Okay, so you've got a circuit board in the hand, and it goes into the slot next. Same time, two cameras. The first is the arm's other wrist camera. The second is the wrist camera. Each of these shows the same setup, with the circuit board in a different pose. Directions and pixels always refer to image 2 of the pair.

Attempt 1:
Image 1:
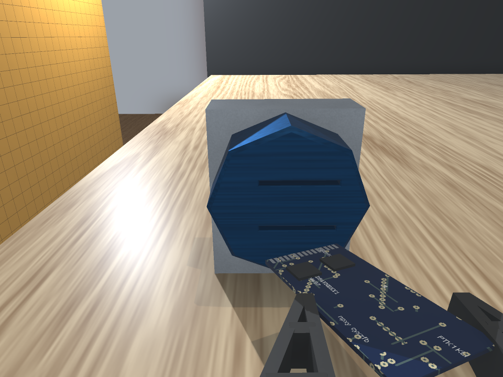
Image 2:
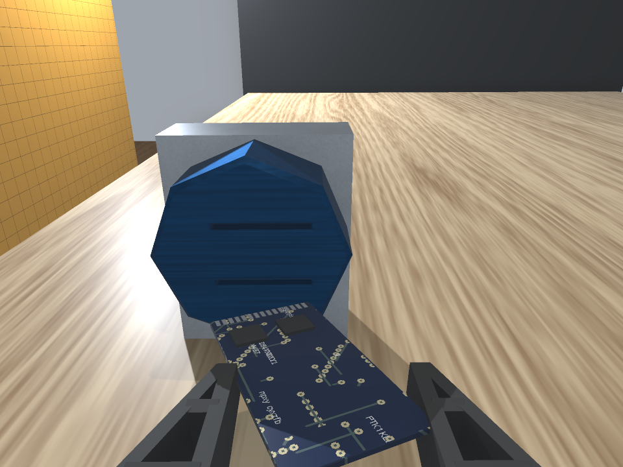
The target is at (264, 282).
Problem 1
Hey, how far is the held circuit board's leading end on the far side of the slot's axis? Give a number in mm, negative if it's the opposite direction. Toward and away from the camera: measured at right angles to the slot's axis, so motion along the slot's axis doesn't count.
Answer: 2.9

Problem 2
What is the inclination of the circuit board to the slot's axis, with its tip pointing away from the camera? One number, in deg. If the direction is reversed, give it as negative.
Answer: 13.1

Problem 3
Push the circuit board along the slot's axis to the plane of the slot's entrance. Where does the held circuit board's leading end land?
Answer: (265, 290)

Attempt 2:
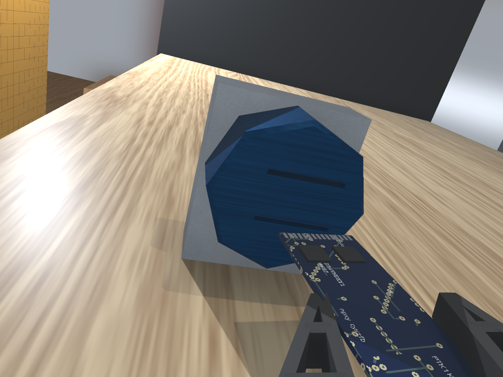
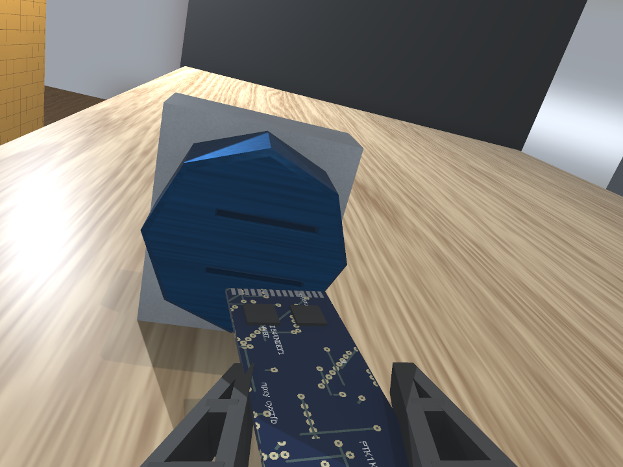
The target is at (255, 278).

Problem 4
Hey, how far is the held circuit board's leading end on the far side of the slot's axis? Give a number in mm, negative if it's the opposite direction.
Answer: -1.0

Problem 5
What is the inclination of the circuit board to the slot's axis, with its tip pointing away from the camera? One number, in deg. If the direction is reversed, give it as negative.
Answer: -2.0

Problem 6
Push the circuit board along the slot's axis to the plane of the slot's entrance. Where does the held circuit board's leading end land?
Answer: (275, 273)

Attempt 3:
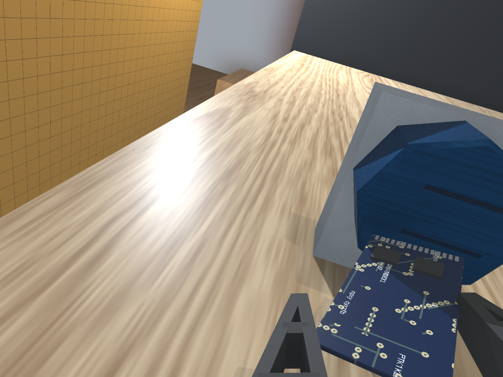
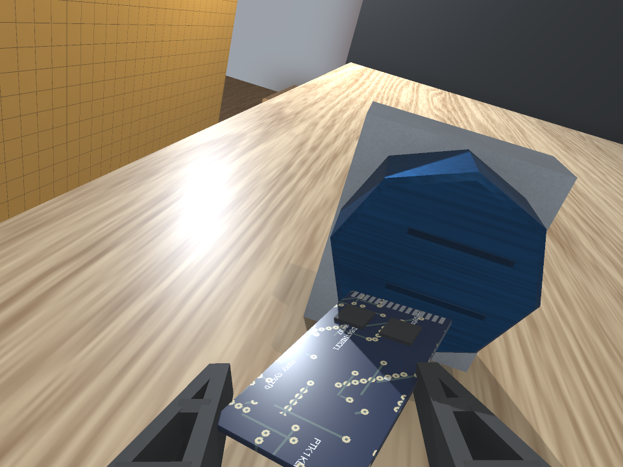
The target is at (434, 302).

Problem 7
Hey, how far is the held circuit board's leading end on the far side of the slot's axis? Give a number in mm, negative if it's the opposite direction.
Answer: -3.5

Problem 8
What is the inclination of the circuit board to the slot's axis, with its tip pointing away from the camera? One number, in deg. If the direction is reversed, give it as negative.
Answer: 5.6

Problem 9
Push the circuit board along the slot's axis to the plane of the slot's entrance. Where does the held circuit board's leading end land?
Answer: (399, 293)

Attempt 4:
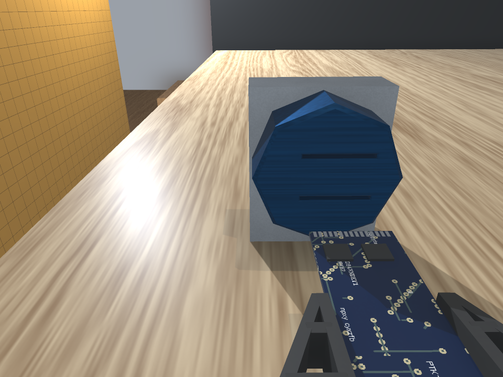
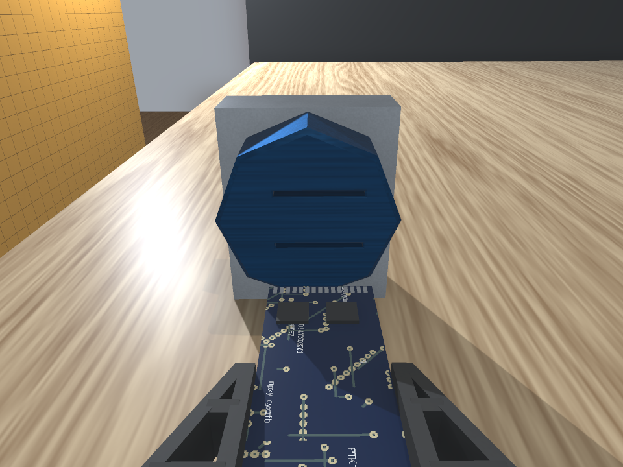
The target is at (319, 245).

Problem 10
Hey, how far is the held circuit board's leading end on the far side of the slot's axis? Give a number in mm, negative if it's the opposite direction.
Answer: 0.0

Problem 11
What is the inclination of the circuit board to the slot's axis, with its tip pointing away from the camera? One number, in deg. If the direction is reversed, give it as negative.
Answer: 0.0

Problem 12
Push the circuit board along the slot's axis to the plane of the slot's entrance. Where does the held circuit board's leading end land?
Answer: (319, 245)
